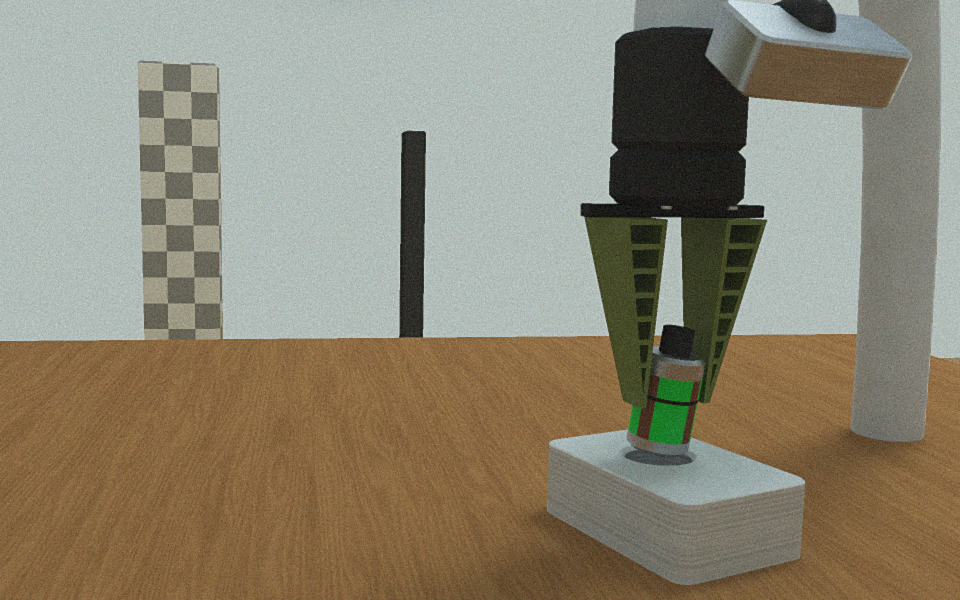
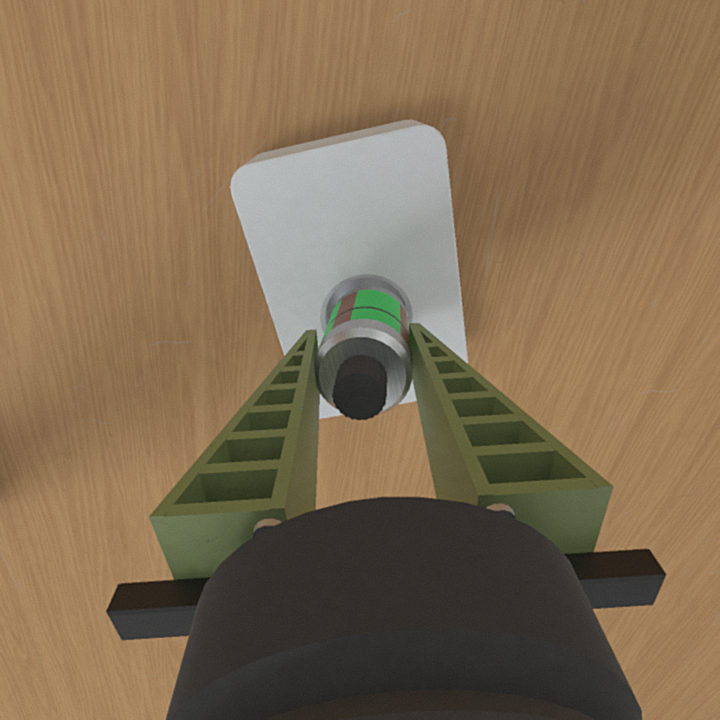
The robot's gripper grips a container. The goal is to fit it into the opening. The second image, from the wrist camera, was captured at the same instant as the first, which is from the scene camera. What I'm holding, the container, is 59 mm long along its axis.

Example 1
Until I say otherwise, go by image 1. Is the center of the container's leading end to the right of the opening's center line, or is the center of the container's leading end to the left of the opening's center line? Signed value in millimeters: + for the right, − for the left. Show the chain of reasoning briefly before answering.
Leading end at (656, 447), opening at (658, 454)
Gap along the axis ≈ 3.5 mm
Pushed straight in, it lands at (656, 454)
Its miss has a component of 2.3 px to the left
Scale that way ≈ 2.12 px/mm
Offset = 2.3 / 2.12 = 1.1 mm
So: -1.1
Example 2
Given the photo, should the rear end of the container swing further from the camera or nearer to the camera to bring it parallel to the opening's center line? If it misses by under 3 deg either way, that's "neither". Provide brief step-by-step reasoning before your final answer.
If it were straight, the container would be seen about 74° from end-on
It's seen about 73° from end-on
Its rear end leans 74 - 73 = 1° nearer to the camera, so its leading end points further from the camera
So: neither
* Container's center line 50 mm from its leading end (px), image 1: (675, 347)
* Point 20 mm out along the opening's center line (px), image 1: (660, 413)
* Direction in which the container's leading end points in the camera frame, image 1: [-0.15, 0.97, 0.18]
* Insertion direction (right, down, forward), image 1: [-0.02, 0.99, 0.14]
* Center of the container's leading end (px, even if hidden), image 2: (370, 321)
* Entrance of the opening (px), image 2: (366, 318)
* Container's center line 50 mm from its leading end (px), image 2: (361, 381)
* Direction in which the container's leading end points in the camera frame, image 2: [0.07, -0.42, 0.90]
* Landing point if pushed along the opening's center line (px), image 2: (369, 318)
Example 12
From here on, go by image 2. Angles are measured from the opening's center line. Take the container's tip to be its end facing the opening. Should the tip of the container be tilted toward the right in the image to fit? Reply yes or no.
no
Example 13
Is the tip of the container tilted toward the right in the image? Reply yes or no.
yes
